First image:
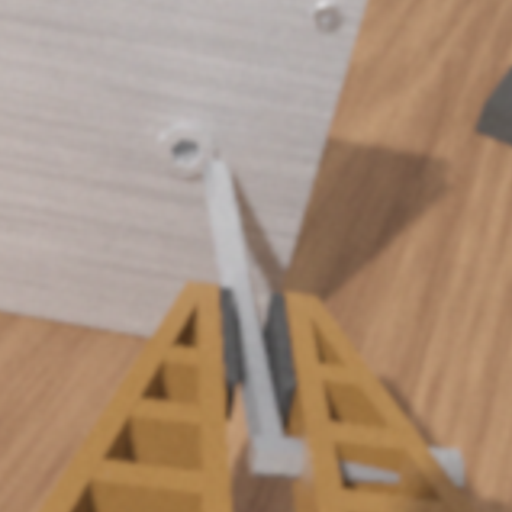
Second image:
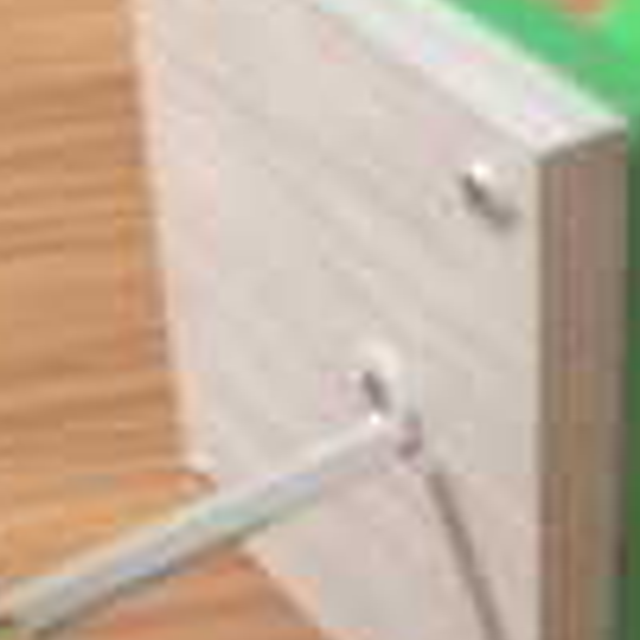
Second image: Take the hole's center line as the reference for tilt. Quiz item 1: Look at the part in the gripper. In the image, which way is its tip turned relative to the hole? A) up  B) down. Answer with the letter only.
A

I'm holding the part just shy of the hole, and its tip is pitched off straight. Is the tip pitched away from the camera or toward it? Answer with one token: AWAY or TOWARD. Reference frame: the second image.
AWAY

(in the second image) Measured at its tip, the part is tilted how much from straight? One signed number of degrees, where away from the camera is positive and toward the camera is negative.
+2°

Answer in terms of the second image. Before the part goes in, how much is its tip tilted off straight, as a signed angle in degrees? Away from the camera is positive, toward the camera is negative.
+2°

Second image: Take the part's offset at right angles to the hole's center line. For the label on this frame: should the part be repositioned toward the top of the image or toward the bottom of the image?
Top

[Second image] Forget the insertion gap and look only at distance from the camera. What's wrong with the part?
Too close to the camera.
